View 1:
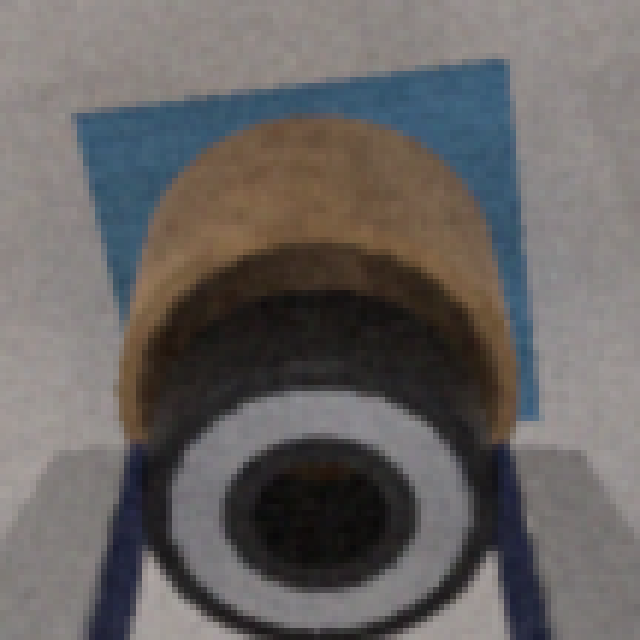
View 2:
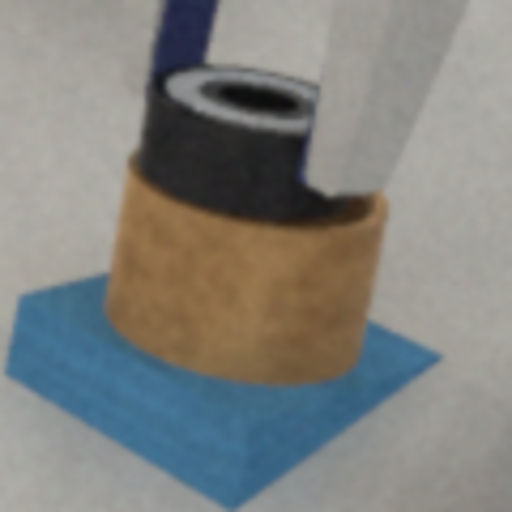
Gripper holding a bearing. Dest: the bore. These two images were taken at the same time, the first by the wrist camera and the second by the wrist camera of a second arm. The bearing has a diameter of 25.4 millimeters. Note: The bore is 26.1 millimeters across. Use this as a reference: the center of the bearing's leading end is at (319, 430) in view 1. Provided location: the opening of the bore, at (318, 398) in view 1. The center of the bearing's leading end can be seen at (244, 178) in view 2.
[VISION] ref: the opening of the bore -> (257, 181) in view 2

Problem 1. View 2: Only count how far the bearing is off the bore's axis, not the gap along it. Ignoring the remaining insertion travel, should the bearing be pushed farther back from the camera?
Yes.

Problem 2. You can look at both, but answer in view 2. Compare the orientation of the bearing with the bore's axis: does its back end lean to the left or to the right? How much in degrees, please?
0.0 degrees

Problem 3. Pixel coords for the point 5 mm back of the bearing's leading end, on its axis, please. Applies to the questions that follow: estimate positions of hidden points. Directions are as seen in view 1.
(319, 472)

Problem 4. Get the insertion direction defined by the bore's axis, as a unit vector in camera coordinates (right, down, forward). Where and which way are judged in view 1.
[0.00, -0.42, 0.91]

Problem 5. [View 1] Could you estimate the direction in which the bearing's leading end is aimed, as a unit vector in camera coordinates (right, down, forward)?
[0.00, -0.42, 0.91]

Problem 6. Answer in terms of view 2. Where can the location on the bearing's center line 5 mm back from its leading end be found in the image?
(251, 138)

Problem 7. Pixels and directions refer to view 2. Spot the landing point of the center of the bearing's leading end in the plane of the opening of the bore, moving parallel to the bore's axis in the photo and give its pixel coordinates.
(243, 184)

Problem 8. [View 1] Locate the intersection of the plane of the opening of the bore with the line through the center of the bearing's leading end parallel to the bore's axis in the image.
(319, 425)

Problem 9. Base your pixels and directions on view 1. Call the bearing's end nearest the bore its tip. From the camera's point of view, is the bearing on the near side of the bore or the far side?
The far side.

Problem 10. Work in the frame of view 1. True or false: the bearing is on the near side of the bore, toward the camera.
False
